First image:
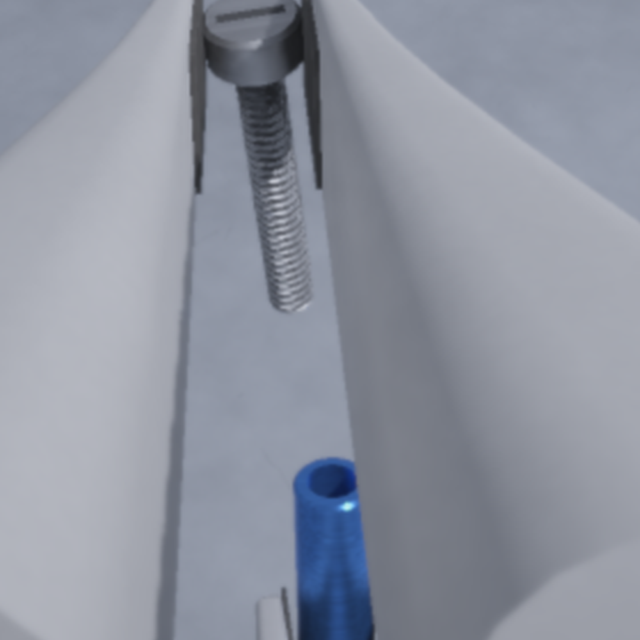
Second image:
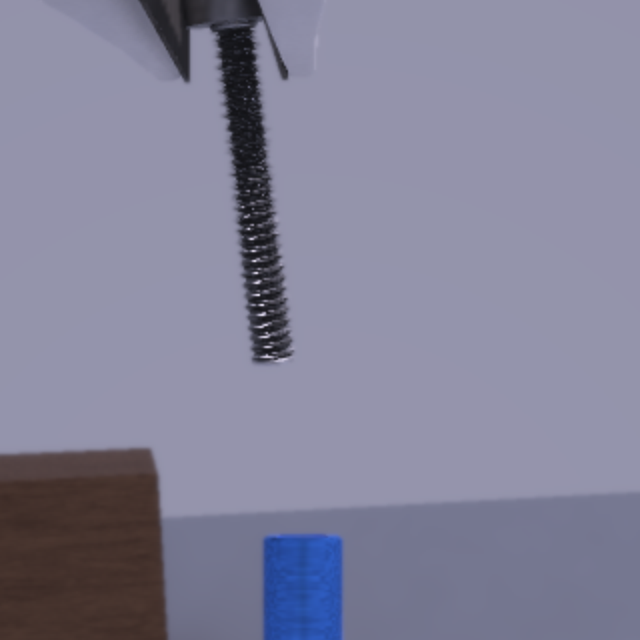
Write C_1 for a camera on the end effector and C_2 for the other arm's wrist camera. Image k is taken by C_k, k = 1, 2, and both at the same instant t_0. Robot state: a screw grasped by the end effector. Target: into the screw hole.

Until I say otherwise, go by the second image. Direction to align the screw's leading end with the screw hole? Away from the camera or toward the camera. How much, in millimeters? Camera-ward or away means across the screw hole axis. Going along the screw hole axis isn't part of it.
toward, 7.5 mm
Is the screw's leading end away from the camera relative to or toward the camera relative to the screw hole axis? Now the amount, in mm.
away, 7.5 mm
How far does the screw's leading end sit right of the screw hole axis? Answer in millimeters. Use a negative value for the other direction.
-3.7
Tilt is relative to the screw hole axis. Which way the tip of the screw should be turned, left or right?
It should be turned to the left.
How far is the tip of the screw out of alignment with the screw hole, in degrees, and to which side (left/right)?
6 degrees, right
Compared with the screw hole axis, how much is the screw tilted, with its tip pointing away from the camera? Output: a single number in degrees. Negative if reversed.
16
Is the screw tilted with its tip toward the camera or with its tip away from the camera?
It's tilted 16° with its tip away from the camera.
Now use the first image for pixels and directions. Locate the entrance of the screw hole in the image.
(332, 481)
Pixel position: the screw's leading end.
(291, 297)
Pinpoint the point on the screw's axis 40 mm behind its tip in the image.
(256, 52)
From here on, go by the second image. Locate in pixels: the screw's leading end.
(273, 361)
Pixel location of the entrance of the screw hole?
(302, 536)
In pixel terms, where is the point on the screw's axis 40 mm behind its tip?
(233, 20)
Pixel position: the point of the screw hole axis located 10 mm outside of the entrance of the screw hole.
(302, 456)
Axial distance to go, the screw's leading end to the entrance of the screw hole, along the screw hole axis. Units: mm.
22.4 mm
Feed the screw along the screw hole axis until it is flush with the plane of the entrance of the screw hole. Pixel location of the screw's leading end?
(274, 533)
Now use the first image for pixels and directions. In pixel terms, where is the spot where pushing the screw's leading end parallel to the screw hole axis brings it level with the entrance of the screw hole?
(296, 447)
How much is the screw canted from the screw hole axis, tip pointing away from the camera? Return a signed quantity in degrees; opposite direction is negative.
16
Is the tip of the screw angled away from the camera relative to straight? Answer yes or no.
yes
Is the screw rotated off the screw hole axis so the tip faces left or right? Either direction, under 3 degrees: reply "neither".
right
